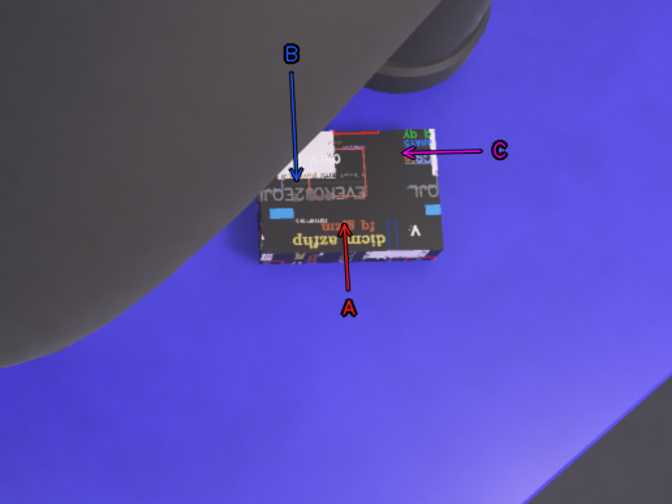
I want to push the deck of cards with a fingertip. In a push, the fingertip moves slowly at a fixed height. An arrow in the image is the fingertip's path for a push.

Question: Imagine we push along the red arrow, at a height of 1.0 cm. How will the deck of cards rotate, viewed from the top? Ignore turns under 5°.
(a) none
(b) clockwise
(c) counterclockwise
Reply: a
